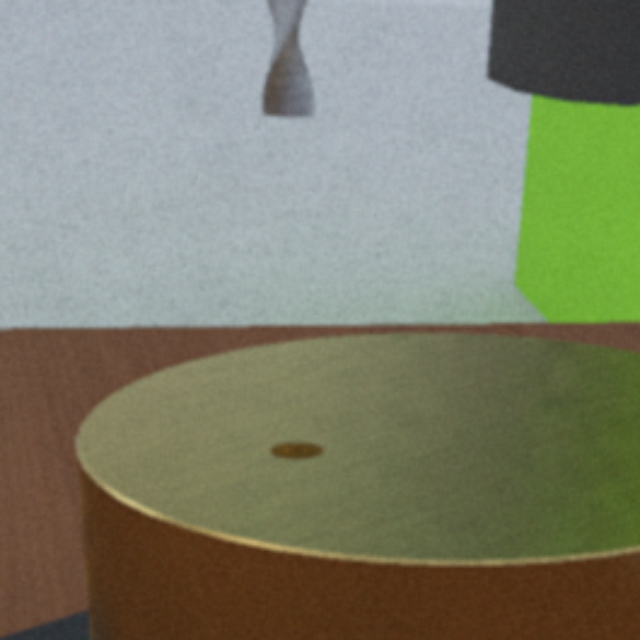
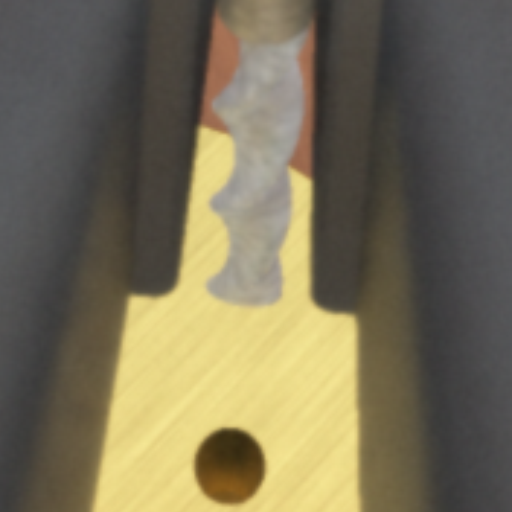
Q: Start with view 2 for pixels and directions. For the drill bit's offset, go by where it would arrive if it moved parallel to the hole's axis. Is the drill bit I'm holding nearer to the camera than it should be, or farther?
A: It's farther than it should be.

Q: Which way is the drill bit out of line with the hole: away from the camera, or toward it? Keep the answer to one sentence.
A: It is out of line away from the camera.

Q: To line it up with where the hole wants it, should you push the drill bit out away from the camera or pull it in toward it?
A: Pull in
